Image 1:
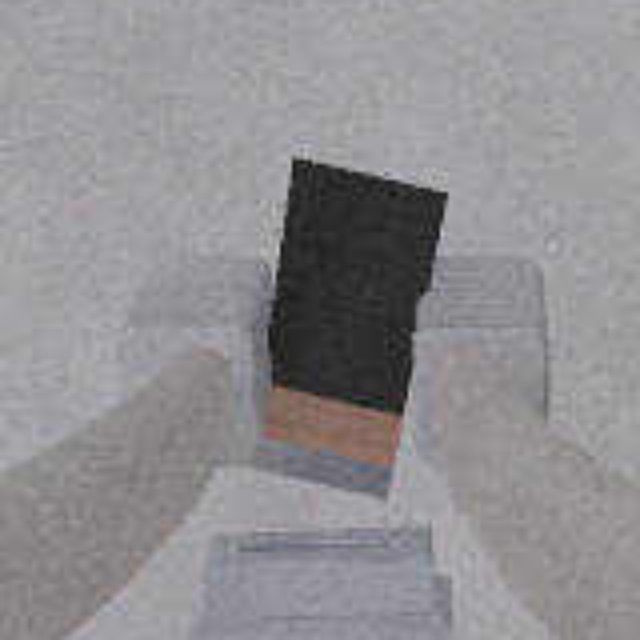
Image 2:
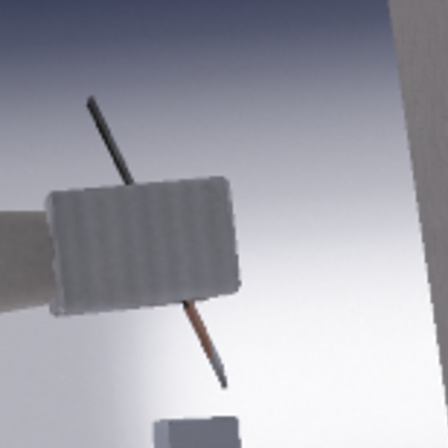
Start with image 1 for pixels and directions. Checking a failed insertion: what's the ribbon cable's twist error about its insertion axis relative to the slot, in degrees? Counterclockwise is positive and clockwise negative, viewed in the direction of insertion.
-8.2°

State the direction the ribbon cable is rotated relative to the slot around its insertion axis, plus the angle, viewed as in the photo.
clockwise, 8.2°

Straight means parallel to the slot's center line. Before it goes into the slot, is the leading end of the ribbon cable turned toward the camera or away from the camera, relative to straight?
away

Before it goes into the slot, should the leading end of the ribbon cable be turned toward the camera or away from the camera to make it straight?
toward

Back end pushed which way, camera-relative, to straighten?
Away from the camera.

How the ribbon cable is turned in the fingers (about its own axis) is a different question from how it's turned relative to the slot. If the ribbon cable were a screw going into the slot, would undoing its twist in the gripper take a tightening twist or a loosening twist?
It would take a loosening twist of 9.6 degrees.

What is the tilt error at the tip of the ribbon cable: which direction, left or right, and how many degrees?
Left, 9.5°

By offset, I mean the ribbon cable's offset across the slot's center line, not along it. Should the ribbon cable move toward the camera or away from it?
toward
